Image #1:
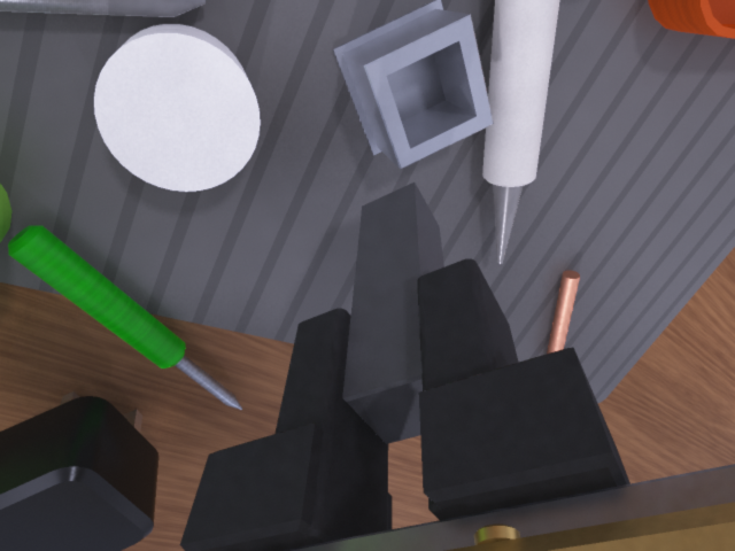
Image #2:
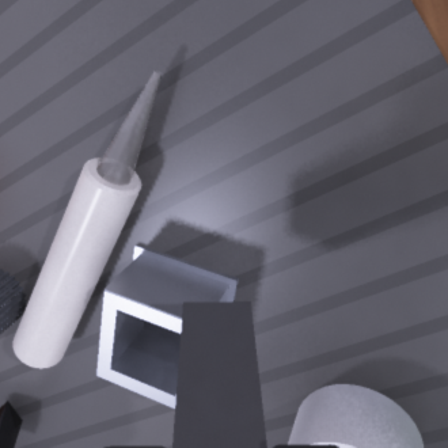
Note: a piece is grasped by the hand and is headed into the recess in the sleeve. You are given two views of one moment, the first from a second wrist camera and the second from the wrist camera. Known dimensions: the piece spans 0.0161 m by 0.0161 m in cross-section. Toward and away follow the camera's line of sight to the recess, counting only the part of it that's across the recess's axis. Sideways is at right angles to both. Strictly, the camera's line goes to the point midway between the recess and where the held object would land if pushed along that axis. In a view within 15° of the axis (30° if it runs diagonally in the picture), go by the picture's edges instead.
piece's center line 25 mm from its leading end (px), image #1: [401, 272]
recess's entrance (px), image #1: [433, 97]
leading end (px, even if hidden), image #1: [401, 215]
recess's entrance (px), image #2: [146, 352]
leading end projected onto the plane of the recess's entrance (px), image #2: [229, 308]
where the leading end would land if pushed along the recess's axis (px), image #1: [390, 202]
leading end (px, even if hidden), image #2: [217, 329]
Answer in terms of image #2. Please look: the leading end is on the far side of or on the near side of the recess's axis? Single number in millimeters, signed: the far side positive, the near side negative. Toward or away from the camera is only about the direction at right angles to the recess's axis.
-29.2
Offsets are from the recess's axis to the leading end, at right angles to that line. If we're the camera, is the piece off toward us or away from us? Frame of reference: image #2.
toward us
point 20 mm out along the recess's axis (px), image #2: [109, 402]
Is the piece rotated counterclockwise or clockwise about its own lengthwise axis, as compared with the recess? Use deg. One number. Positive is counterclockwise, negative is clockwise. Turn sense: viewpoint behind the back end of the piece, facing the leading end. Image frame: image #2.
+9.2
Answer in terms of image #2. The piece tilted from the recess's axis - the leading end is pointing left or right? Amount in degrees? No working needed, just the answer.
19.0° left
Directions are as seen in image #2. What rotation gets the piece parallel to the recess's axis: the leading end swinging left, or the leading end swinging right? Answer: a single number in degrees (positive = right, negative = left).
+19.0
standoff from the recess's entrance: 9.0 mm
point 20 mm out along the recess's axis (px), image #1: [467, 115]
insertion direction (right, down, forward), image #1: [-0.28, -0.51, 0.81]
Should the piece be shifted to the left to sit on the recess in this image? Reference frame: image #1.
No
